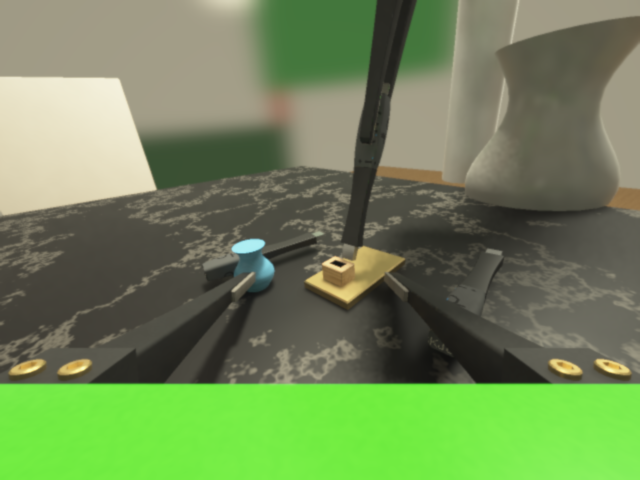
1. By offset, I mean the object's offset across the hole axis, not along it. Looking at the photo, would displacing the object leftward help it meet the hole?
Yes

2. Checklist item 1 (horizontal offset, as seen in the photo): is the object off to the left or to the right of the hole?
Right

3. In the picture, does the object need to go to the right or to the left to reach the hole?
It needs to go to the left.

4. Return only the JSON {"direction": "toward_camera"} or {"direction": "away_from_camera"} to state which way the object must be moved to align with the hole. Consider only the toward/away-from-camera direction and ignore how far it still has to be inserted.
{"direction": "toward_camera"}

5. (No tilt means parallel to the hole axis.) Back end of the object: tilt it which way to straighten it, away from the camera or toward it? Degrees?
Toward the camera, 15°

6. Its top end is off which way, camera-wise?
Away from the camera.

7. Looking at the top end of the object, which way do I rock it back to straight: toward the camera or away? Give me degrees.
Toward the camera, 15°

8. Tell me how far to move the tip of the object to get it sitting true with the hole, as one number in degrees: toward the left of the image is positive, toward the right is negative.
-13°

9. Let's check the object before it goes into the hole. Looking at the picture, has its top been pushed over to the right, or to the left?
Right

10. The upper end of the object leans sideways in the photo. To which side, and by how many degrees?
Right, 13°
